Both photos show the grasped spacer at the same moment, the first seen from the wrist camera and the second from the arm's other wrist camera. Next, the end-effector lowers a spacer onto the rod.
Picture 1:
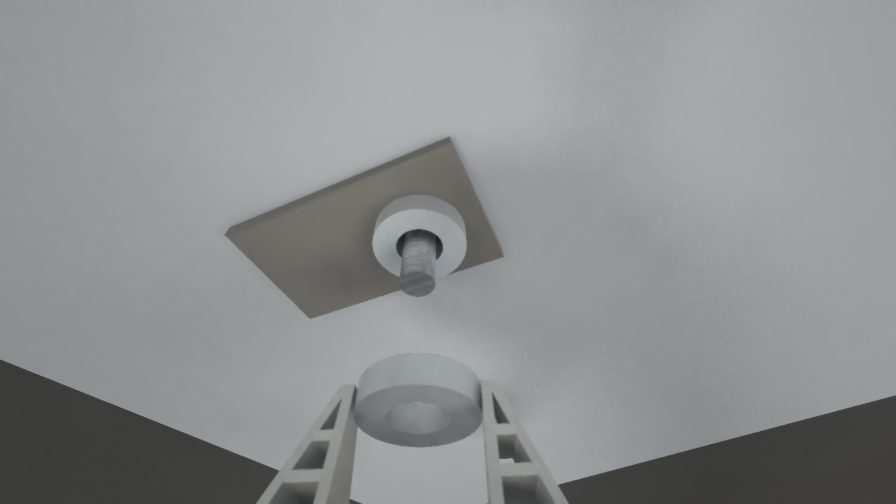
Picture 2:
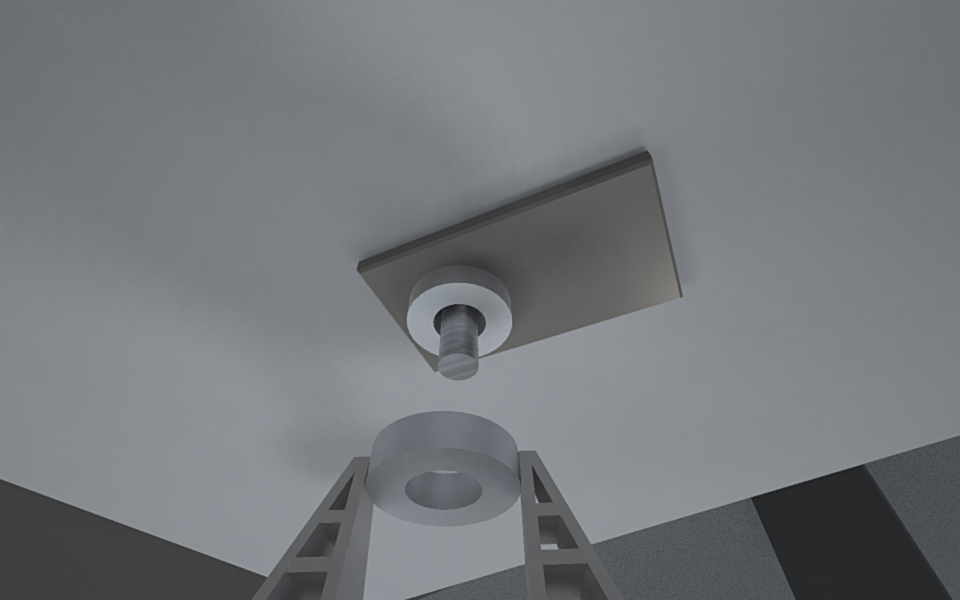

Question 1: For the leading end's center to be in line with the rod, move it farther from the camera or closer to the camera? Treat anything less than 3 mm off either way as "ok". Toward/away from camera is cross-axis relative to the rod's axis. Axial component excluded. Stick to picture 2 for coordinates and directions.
farther
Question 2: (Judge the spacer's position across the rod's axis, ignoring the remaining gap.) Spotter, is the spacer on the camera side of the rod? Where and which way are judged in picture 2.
Yes
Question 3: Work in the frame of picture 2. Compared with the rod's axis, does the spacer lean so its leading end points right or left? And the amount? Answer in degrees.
0°
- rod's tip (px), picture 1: [417, 284]
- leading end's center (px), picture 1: [419, 387]
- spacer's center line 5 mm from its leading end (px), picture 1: [418, 407]
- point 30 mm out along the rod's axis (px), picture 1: [411, 379]
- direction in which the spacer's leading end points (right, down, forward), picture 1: [-0.01, -0.66, 0.75]
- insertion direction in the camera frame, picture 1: [-0.01, -0.66, 0.75]
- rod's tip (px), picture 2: [458, 367]
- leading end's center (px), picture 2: [445, 454]
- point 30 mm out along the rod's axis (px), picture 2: [454, 478]
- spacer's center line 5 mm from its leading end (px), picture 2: [444, 477]
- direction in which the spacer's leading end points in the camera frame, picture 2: [-0.01, -0.65, 0.76]
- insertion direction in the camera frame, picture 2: [-0.01, -0.66, 0.75]
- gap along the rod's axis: 28 mm
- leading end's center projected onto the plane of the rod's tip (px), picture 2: [450, 350]
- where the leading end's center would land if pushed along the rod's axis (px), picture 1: [423, 299]
